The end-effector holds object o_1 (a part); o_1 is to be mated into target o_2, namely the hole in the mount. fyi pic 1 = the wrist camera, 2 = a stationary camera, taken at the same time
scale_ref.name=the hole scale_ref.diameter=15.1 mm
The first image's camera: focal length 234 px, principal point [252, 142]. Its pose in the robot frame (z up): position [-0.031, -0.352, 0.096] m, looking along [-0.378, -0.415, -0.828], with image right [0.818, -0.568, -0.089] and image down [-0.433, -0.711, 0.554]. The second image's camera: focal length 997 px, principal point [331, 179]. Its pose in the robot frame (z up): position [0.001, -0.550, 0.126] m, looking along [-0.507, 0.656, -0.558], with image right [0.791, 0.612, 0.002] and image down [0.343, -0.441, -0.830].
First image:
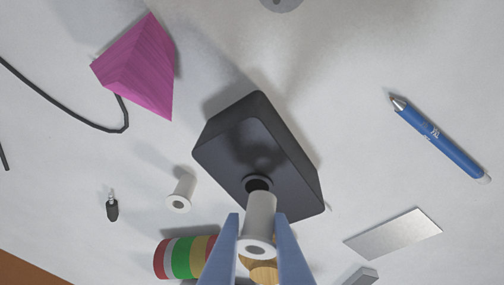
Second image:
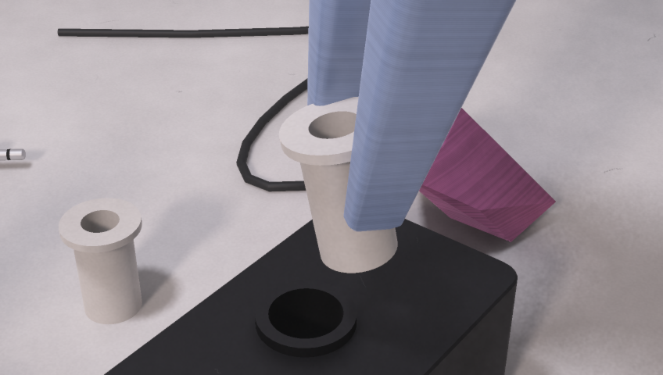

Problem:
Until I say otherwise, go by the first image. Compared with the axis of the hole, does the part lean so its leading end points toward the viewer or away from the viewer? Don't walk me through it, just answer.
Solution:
Toward

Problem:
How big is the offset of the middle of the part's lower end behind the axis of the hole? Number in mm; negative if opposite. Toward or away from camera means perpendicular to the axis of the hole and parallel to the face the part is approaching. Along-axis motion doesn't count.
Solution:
-9.6

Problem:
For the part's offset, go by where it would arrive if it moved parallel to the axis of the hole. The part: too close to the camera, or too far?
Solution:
Too close

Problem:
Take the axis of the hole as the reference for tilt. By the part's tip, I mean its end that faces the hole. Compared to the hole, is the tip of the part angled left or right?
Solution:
Right.

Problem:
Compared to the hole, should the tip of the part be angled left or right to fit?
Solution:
Left.

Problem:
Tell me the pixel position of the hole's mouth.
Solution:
[256, 187]

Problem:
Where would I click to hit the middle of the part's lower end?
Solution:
[262, 198]

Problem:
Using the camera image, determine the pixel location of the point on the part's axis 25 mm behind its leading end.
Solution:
[255, 245]

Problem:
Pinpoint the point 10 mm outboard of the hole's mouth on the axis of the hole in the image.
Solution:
[255, 200]

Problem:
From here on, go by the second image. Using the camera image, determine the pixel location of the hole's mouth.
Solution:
[305, 312]

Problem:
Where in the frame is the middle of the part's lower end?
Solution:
[358, 248]

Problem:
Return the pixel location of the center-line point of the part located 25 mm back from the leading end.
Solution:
[336, 135]

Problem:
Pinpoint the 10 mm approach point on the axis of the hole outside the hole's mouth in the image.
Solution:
[305, 273]

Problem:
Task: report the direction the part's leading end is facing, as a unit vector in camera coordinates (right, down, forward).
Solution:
[0.17, 0.83, 0.53]

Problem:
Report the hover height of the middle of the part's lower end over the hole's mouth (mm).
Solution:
17.2 mm

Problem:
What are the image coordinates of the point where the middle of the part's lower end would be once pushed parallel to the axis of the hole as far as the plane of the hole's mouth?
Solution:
[357, 316]

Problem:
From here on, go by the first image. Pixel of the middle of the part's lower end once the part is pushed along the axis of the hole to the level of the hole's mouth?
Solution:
[264, 176]

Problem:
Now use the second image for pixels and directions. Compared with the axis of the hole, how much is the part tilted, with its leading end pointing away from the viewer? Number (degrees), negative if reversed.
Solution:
-1.4

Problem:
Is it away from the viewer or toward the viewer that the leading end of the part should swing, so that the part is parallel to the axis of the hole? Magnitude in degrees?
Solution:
Away, 1.4°

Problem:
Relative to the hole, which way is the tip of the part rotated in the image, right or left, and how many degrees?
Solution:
Right, 9.8 degrees

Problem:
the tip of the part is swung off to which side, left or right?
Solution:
right
